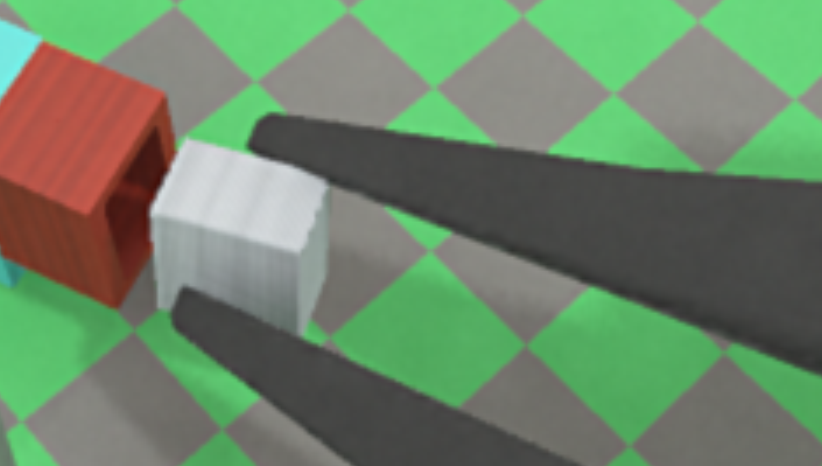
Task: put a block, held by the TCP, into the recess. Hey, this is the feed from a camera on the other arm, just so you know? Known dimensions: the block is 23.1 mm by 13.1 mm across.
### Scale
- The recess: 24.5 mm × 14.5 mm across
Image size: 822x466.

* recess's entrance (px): (140, 205)
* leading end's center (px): (171, 224)
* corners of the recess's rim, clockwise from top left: (156, 121), (174, 203), (125, 284), (102, 207)
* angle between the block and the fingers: 25°
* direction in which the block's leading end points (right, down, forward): [-0.96, -0.24, 0.16]
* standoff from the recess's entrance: 7.4 mm
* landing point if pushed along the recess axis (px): (124, 203)
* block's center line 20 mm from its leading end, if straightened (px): (302, 282)
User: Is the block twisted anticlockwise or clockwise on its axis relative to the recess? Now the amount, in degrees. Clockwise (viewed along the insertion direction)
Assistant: clockwise, 10°
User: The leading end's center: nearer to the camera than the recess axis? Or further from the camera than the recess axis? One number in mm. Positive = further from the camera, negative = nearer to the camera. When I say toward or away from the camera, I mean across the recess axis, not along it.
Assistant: -6.6
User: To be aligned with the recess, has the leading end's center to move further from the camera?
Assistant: yes
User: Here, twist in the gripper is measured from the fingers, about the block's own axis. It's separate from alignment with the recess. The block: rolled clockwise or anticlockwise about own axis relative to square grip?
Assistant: clockwise
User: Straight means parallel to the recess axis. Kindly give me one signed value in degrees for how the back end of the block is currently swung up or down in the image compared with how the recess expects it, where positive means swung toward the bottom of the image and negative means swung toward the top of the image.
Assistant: -8°
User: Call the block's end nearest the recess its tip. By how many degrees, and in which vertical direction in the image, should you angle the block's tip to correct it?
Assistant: 8° up
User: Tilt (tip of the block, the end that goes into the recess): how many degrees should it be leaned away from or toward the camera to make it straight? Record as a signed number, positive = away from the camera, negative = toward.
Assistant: 4°
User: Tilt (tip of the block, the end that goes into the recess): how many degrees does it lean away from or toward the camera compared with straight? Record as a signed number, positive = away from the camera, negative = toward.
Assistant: -4°
